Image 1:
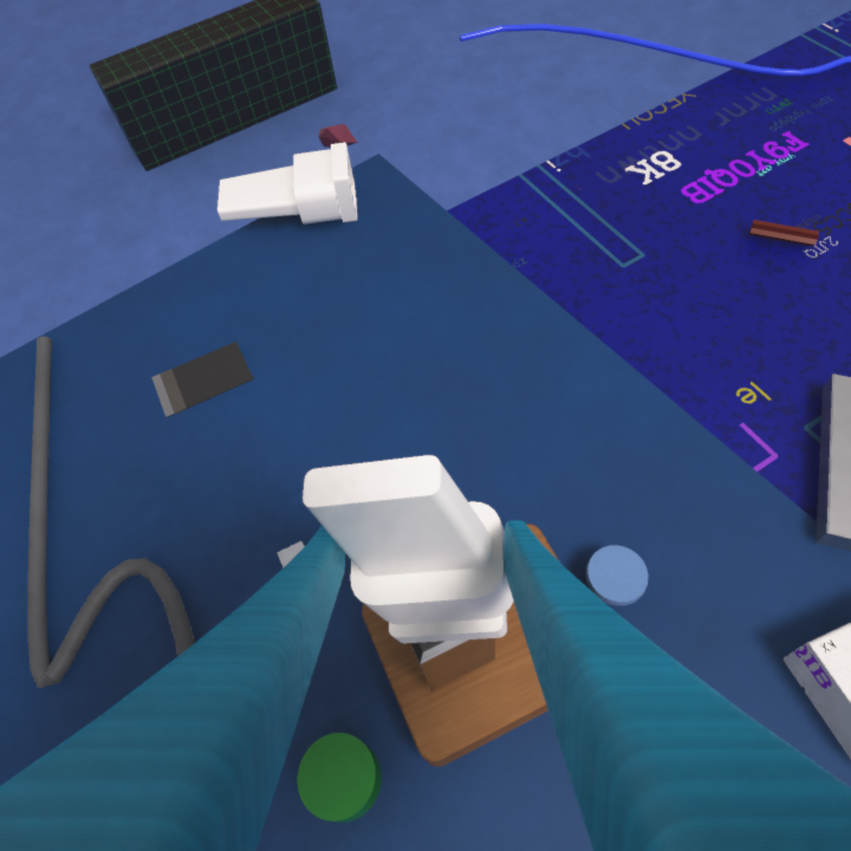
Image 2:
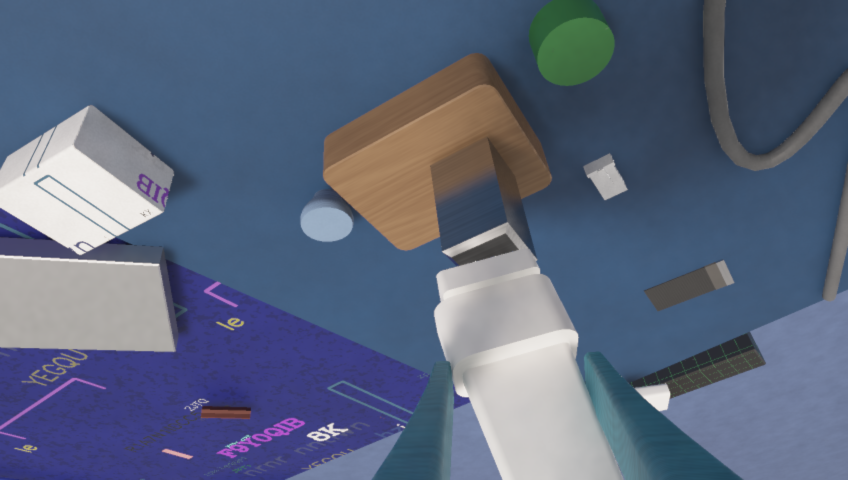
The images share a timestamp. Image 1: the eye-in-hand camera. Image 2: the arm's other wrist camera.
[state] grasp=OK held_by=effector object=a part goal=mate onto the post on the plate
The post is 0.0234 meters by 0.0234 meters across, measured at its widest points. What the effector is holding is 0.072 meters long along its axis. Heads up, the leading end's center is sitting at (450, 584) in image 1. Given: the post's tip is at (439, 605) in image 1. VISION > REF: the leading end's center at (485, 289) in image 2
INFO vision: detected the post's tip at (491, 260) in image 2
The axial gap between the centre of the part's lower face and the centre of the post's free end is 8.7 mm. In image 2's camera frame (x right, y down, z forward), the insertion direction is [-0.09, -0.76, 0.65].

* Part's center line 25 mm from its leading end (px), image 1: (428, 557)
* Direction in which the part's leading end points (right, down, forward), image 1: [0.24, 0.47, 0.85]
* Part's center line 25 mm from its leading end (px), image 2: (511, 353)
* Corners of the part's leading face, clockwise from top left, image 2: (435, 271), (530, 246), (529, 304), (445, 328)
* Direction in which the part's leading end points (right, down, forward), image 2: [-0.24, -0.70, 0.68]
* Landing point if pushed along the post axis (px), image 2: (481, 267)
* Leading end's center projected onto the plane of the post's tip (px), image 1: (451, 594)
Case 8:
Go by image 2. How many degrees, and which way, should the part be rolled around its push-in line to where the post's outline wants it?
25° counterclockwise.
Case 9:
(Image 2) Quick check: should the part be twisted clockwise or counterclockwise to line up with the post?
counterclockwise
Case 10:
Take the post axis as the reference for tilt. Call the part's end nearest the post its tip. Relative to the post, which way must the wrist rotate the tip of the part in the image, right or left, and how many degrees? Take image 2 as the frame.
Right, 9 degrees
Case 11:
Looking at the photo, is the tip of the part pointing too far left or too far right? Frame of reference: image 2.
It's pointing too far left.
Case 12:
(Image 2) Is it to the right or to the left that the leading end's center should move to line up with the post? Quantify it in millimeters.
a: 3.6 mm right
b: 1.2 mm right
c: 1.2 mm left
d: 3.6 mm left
a
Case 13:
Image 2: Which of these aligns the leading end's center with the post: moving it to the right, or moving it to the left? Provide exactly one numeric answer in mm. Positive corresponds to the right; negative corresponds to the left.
3.6
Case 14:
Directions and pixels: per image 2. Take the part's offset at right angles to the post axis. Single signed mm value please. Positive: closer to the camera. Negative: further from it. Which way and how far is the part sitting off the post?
-2.7
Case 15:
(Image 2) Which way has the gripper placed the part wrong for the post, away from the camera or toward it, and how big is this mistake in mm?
Away from the camera, 2.7 mm.
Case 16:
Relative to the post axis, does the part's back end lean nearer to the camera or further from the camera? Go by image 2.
Nearer
